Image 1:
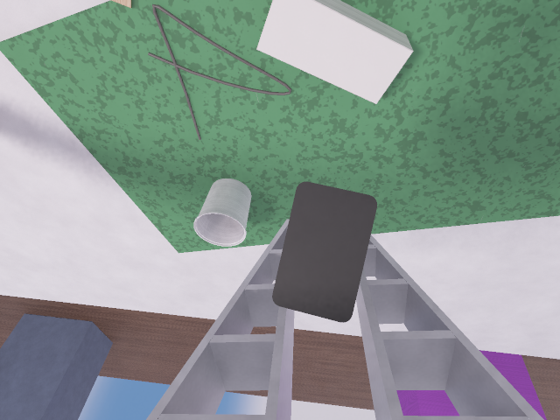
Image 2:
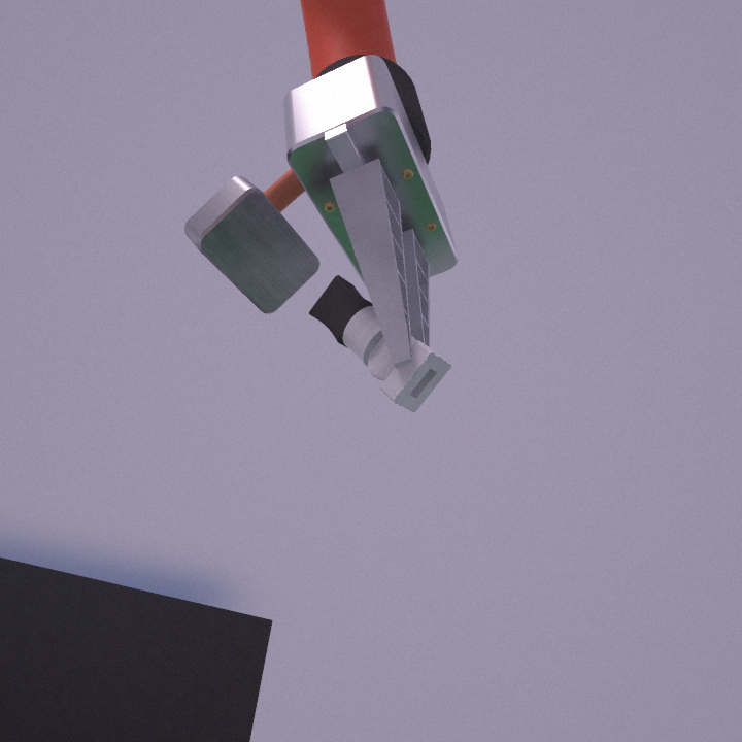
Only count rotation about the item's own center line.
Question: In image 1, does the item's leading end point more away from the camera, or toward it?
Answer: Away

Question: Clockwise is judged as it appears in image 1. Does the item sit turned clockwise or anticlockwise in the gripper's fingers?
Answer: Clockwise

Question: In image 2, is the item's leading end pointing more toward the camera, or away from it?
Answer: Toward

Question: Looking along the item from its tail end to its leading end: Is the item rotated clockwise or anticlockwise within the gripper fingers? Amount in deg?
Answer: 16° clockwise

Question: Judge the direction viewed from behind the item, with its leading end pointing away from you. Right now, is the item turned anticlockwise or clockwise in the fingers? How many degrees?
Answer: 16° clockwise
